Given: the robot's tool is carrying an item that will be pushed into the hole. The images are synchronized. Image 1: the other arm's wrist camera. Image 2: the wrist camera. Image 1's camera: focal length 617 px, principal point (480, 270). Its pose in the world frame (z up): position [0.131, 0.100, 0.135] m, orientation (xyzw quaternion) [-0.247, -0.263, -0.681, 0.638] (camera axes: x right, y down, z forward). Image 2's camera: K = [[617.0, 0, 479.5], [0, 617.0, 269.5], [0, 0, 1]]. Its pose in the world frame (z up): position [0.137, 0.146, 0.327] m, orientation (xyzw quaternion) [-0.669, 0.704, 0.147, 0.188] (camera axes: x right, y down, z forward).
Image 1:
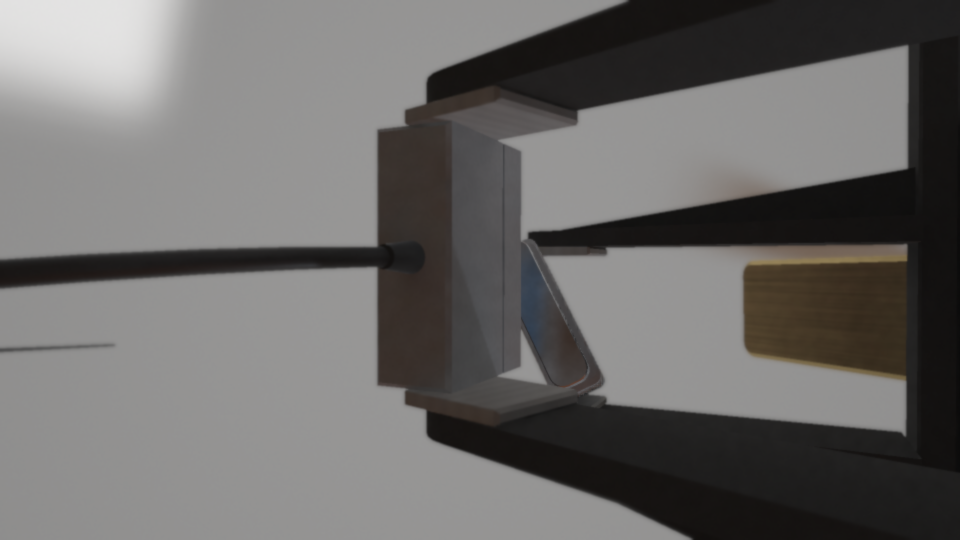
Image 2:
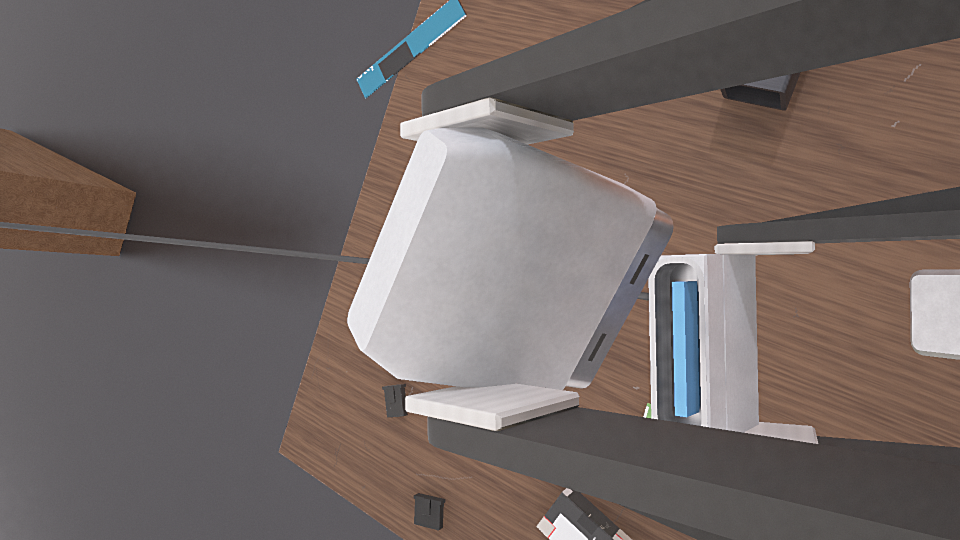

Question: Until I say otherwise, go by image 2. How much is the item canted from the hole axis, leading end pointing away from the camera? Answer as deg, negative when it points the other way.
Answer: -10
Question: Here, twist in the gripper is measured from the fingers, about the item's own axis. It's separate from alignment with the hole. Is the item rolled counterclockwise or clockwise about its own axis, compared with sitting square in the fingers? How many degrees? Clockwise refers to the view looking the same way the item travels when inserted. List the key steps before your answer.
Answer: Across its leading end, its midline runs from (572, 381) to (663, 211)
Square in the fingers, that would run from (602, 399) to (629, 205)
So it's rolled about 28° clockwise
So: 28° clockwise
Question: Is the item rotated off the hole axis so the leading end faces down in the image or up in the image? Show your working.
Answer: Leading end at (615, 300)
30 mm back along its center line: (454, 258)
If it were straight, that would be at (483, 311)
The difference has a component of 61.1 px up in the image
At about 7.96 px/mm, that's 61.1 / 7.96 = 7.7 mm
Its back end leans asin(7.7 / 30) = 15° that way, so its leading end points down in the image
So: Down
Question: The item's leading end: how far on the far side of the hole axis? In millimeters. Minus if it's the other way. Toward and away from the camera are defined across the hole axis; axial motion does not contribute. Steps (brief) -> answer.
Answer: Image 2: leading end at (615, 300), hole at (677, 349)
Image 1: leading end at (539, 311), hole at (489, 259)
Let g be the gap along the axis, d the offset away from image 2's camera, and s the offset downward in image 2
s ≈ -9.6 mm
In image 2 it looks 6.9 mm out along the axis: 0.45 g + 0.89 d + 0.08 s = 6.9
In image 1 it looks 9.8 mm out along the axis: 0.42 g - 0.89 d + 0.14 s = 9.8
Solving: g = 21.6 mm, d = -2.3 mm
So: -2.3
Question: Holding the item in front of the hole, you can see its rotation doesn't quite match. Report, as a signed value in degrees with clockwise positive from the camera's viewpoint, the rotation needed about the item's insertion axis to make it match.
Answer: -29 degrees
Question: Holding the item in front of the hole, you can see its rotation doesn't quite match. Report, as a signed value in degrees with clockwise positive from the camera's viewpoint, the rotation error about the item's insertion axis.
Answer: +29 degrees
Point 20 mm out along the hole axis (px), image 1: (533, 260)
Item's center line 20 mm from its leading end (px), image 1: (550, 324)
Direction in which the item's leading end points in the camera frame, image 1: [-0.22, -0.21, -0.95]
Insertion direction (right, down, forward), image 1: [-0.44, 0.01, -0.90]
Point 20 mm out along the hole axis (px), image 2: (619, 362)
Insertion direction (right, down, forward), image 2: [0.69, -0.01, 0.72]
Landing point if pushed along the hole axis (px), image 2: (679, 294)
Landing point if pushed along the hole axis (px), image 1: (492, 319)
